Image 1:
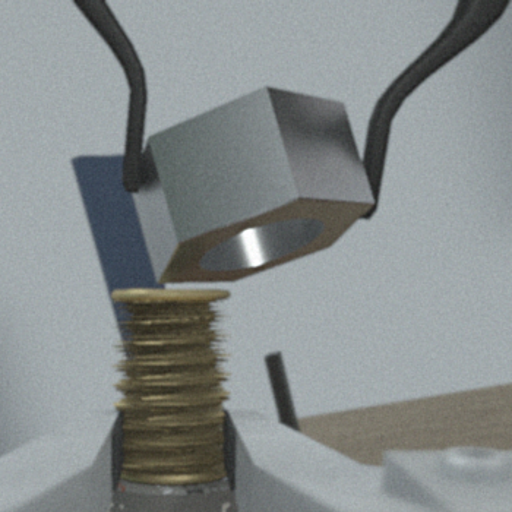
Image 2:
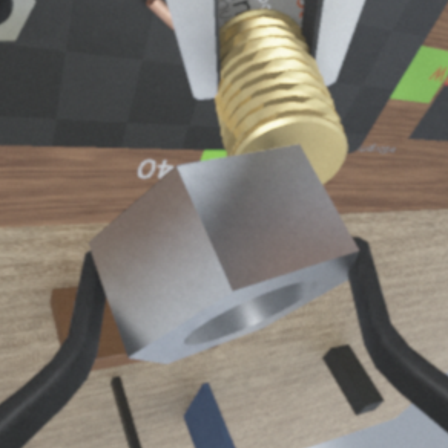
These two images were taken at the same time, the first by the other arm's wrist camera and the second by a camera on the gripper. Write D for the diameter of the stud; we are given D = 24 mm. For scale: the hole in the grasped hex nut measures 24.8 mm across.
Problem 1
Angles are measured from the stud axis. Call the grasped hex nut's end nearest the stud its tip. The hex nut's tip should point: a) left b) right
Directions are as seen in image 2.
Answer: b
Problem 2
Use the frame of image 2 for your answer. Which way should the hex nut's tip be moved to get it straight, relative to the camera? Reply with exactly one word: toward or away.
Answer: away
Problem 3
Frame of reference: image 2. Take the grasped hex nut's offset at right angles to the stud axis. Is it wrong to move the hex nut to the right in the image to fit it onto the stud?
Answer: No
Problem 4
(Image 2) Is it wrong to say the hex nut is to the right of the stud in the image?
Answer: Yes
